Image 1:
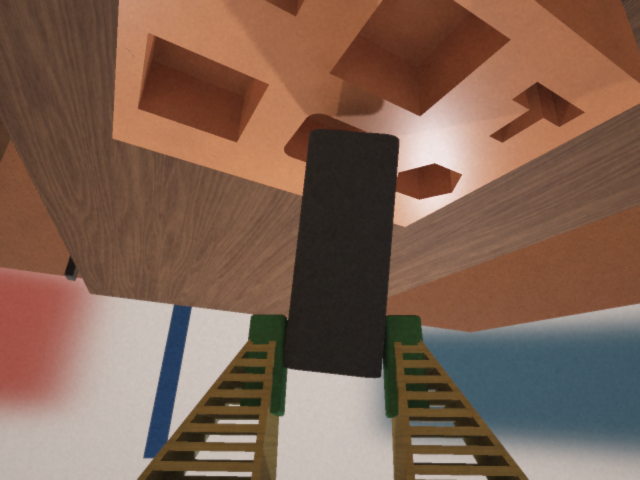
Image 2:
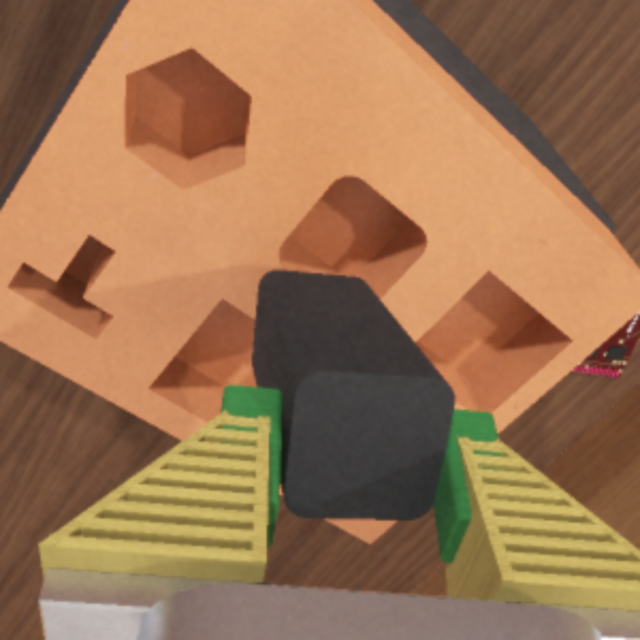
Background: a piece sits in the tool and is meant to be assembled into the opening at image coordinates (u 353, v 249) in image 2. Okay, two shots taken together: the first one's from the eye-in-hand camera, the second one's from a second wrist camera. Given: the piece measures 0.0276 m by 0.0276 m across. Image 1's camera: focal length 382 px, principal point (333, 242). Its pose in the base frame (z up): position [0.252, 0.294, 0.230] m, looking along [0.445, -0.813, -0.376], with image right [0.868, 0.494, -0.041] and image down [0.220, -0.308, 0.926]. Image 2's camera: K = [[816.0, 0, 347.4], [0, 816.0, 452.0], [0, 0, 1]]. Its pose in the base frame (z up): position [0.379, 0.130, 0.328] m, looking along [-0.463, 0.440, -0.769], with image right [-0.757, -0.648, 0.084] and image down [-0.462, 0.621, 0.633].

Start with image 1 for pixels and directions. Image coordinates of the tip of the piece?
(353, 149)
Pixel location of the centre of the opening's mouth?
(329, 146)
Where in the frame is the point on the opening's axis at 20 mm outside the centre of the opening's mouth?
(327, 192)
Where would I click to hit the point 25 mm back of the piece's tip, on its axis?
(346, 224)
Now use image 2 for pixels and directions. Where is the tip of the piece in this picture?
(310, 328)
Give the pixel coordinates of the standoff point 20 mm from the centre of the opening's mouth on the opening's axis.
(360, 287)
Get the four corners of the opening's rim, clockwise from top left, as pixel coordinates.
(346, 166), (436, 240), (358, 322), (269, 258)
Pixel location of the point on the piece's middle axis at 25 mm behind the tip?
(327, 363)
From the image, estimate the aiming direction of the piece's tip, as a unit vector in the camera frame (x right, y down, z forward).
[-0.19, -0.44, 0.88]
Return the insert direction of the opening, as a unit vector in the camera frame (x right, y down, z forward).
[-0.08, -0.63, 0.77]
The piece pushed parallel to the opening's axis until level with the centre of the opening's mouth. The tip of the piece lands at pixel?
(308, 303)
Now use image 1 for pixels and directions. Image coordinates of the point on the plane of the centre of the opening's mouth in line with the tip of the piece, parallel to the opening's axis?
(354, 118)
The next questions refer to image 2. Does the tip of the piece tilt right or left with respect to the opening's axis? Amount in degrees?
left, 7 deg
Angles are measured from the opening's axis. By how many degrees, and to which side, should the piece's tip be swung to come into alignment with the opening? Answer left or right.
7 degrees, right
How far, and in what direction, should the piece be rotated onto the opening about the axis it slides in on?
31 degrees clockwise
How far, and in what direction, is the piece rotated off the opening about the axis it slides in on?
31 degrees counterclockwise
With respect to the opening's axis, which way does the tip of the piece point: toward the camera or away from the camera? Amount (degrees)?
away, 12 deg
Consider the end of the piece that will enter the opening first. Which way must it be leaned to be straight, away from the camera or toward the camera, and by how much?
Toward the camera, 12°
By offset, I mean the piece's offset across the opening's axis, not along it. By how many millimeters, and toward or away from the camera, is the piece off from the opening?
13 mm away from the camera.
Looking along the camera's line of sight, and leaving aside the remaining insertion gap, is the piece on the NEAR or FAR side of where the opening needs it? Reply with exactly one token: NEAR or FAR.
FAR
